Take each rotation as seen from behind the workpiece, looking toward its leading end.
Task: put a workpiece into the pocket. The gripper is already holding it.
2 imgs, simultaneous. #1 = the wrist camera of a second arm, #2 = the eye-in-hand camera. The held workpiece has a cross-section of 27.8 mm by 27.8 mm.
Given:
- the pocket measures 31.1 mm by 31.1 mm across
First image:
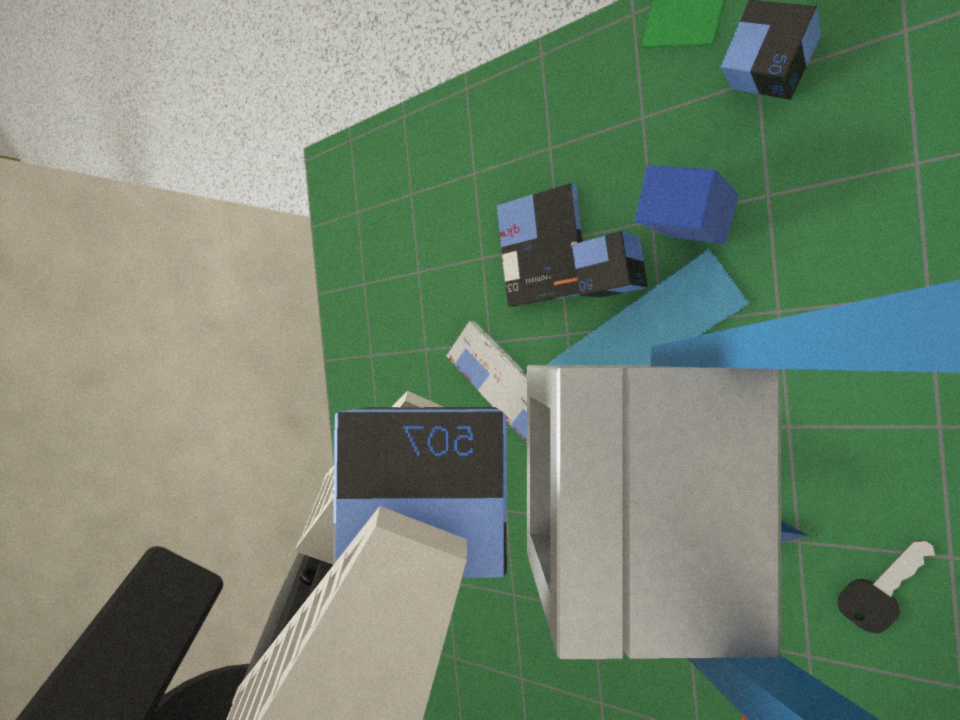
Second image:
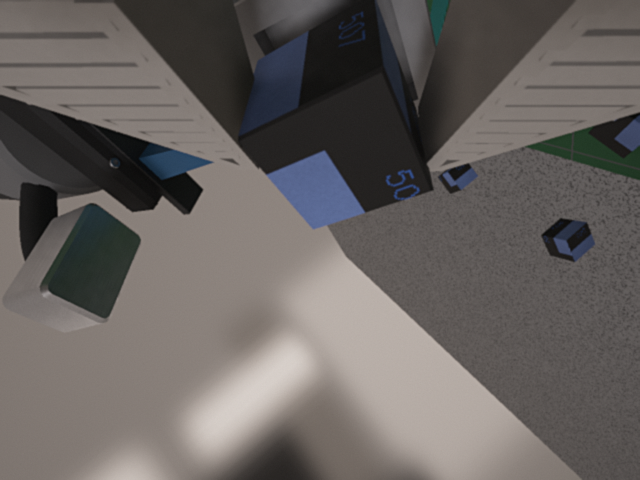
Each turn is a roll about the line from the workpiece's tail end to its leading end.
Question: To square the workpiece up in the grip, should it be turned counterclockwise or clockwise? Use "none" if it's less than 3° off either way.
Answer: clockwise
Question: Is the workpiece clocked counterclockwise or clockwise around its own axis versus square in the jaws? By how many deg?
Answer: counterclockwise, 27°
